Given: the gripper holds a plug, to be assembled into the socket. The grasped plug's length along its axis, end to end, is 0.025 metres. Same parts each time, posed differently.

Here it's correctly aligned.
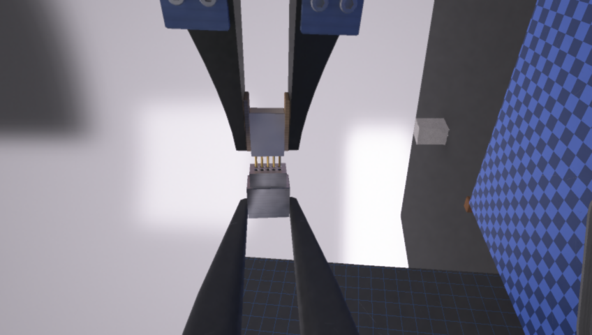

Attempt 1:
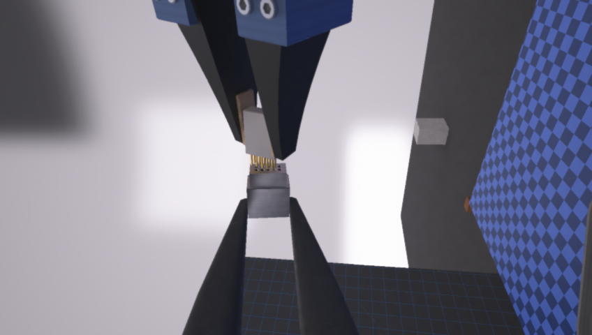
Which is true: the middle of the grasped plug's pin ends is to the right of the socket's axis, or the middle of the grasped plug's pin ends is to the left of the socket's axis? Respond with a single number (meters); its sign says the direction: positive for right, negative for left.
-0.0019

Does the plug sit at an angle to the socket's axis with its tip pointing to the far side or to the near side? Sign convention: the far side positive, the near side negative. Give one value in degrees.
-2

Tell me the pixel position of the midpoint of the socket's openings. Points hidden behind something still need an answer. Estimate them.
(268, 168)

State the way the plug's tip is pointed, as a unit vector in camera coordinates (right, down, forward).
[-0.04, 0.87, 0.50]

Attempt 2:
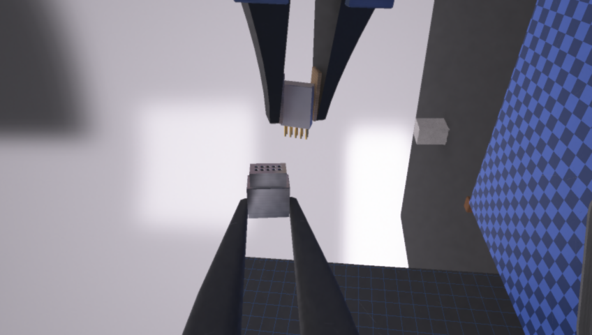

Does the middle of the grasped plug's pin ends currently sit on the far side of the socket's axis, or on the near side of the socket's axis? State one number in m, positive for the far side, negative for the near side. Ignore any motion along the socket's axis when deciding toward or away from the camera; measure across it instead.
0.0166

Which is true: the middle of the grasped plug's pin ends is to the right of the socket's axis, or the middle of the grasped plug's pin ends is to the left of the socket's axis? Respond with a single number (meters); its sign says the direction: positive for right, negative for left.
0.0127

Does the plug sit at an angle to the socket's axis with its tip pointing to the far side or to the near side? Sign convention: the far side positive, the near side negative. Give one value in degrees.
1

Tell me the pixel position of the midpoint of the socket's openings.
(268, 168)

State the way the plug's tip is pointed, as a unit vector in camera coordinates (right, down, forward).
[-0.05, 0.84, 0.54]

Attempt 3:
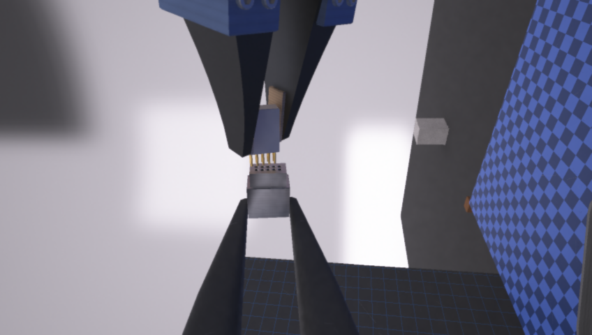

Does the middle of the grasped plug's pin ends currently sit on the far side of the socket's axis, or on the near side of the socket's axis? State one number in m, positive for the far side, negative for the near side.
0.0009

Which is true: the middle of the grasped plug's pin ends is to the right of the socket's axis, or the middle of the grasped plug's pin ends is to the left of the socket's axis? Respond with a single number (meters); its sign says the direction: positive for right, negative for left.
-0.0022

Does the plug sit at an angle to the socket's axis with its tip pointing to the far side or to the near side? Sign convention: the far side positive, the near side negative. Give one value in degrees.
-3

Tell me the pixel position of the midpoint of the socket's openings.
(268, 168)

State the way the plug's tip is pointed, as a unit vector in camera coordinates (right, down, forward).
[-0.04, 0.87, 0.49]

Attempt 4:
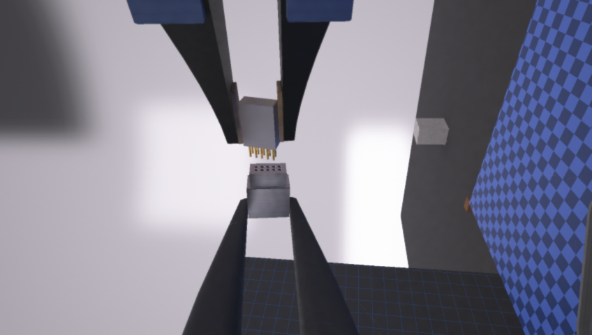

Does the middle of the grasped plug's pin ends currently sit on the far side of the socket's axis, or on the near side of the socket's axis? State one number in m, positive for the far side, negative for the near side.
-0.0015

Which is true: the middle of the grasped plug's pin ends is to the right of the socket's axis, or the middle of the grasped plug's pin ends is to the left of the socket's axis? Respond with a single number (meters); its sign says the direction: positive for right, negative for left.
-0.0020

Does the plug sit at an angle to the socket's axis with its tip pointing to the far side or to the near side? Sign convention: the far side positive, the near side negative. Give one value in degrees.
6

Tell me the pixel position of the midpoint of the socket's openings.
(268, 168)

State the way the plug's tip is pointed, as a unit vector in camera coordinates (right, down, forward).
[-0.01, 0.79, 0.62]
